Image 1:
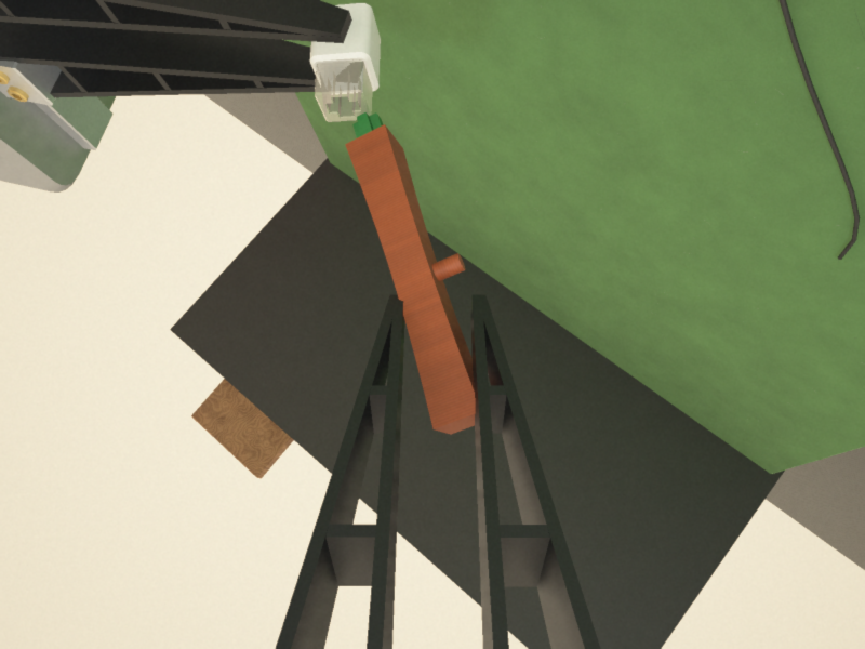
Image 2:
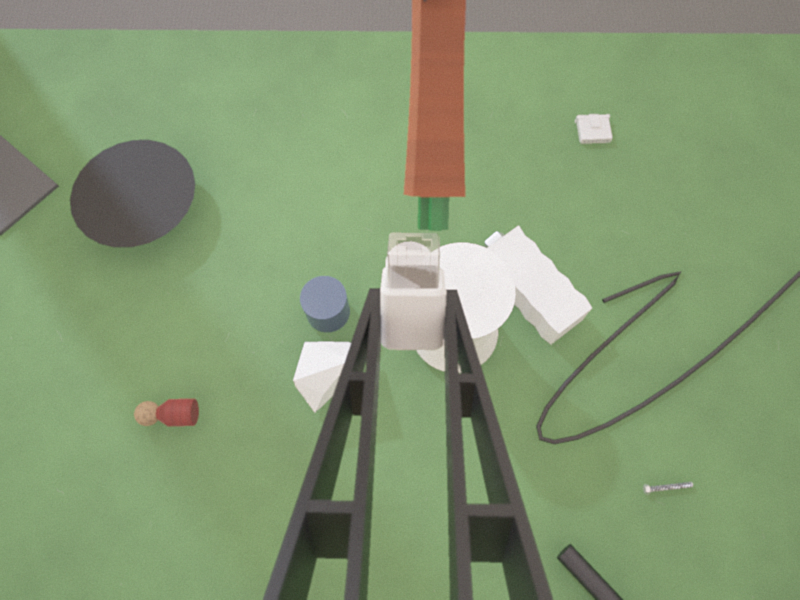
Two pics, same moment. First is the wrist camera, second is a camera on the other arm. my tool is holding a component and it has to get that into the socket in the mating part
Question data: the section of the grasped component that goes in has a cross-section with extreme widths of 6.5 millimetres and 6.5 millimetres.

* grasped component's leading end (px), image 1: (366, 120)
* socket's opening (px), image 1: (343, 107)
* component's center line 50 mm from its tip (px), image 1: (427, 308)
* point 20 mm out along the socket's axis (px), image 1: (339, 183)
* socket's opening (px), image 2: (414, 242)
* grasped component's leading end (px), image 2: (432, 229)
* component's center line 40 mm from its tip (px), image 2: (437, 38)
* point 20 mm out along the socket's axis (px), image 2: (415, 151)
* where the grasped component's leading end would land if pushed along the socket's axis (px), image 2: (432, 234)
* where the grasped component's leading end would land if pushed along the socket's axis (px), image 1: (366, 116)
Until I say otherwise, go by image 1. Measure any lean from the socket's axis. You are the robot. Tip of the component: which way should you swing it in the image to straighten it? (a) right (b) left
a
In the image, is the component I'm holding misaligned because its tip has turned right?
No
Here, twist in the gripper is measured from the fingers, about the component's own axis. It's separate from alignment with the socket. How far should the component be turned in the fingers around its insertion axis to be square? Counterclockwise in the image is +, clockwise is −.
-19°
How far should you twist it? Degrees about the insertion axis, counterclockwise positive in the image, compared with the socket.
-12
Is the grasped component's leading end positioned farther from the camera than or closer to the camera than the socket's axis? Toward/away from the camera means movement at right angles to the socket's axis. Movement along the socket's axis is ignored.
farther
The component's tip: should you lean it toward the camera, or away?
toward
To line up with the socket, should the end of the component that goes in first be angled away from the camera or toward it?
toward
